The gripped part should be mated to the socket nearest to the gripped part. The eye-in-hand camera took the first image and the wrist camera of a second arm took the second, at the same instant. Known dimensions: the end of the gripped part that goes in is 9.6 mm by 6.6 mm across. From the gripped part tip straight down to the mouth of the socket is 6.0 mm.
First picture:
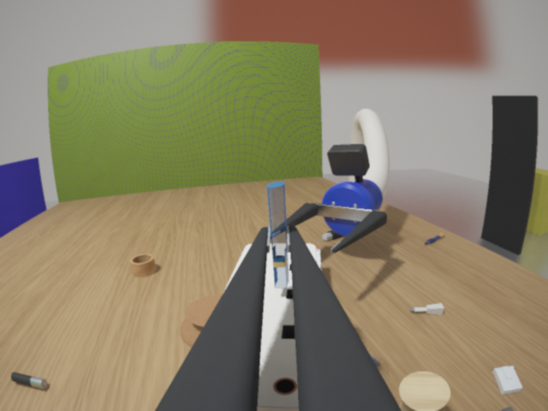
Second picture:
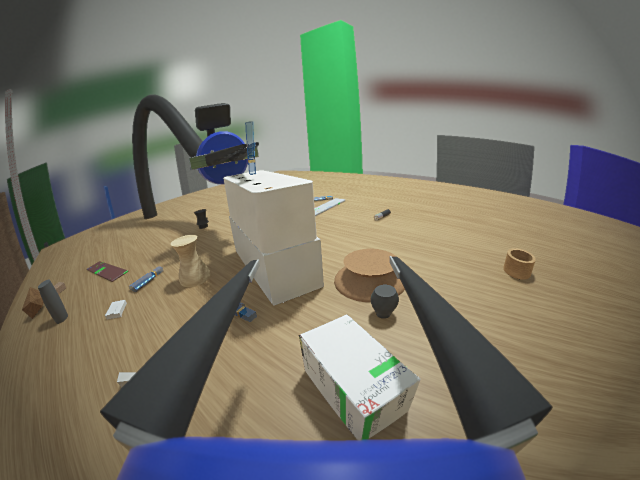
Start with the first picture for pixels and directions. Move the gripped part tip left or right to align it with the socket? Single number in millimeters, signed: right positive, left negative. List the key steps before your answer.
Lower end at (282, 284), socket at (293, 294)
Gap along the axis ≈ 6.0 mm
Pushed straight in, it lands at (282, 293)
Its miss has a component of 10.7 px left
Scale that way ≈ 1.78 px/mm
Offset = 10.7 / 1.78 = 6.0 mm
Final answer: +6.0
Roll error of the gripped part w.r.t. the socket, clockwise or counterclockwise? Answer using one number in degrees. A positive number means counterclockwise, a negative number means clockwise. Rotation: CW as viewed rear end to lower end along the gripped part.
-7
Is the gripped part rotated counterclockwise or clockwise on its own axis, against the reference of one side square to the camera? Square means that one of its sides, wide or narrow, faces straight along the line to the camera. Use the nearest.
clockwise
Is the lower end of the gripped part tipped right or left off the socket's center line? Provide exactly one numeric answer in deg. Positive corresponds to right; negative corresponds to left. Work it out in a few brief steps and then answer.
Lower end at (282, 284)
50 mm back along its center line: (276, 195)
If it were straight, that would be at (279, 196)
The difference has a component of 2.6 px left
At about 2.01 px/mm, that's 2.6 / 2.01 = 1.3 mm
Its rear end leans asin(1.3 / 50) = 1° that way, so its lower end points right
Final answer: +1
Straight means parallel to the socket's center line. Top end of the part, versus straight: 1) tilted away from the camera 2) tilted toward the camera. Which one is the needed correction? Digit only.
2
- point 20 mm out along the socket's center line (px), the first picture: (292, 262)
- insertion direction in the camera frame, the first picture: [0.04, 0.96, 0.26]
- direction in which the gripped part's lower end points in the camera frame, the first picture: [0.06, 0.98, 0.21]
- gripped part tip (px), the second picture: (252, 174)
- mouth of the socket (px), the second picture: (247, 180)
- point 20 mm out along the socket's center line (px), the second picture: (245, 162)
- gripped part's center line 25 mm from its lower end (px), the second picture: (250, 150)
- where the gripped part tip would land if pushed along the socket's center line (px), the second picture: (253, 179)
